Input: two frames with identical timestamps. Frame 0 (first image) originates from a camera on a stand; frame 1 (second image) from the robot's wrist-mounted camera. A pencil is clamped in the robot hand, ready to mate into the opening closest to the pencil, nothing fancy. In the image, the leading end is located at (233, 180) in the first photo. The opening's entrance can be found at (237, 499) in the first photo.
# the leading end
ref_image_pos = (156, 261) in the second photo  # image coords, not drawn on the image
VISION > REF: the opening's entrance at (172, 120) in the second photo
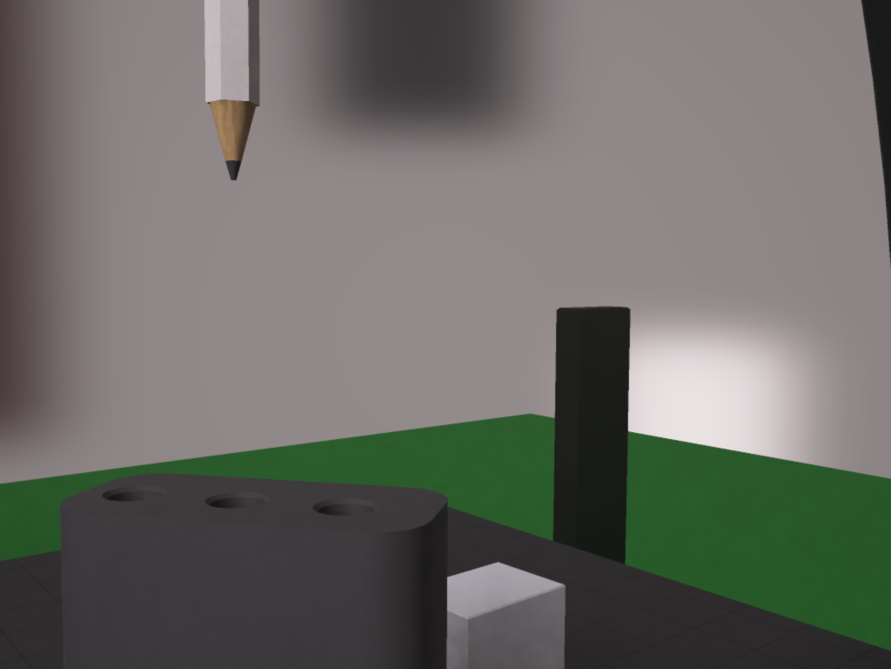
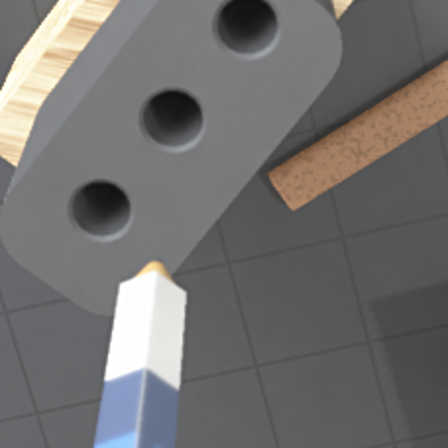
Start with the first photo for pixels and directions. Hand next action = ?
It's lined up and straight, so push it straight in.
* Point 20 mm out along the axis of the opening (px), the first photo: (236, 406)
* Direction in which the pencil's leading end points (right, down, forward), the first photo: [-0.01, 1.00, 0.07]
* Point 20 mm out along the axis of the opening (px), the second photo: (168, 155)
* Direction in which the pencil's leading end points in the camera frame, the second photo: [0.05, -0.25, 0.97]
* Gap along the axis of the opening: 67 mm
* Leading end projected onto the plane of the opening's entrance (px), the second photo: (173, 119)
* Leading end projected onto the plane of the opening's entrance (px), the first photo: (237, 499)
